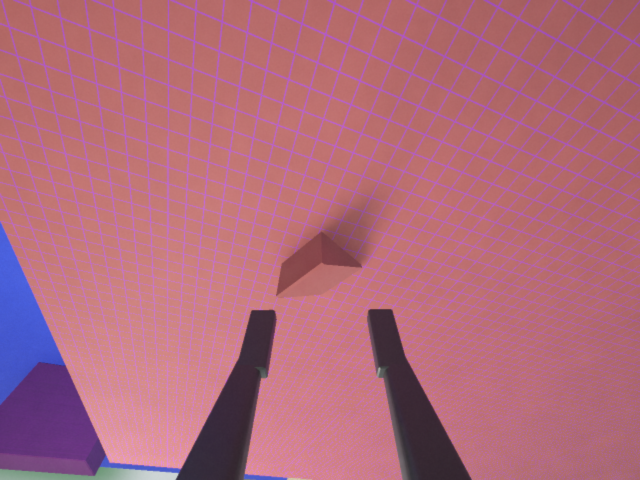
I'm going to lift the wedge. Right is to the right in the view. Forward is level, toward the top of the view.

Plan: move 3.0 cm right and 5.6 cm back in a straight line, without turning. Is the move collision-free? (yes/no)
yes
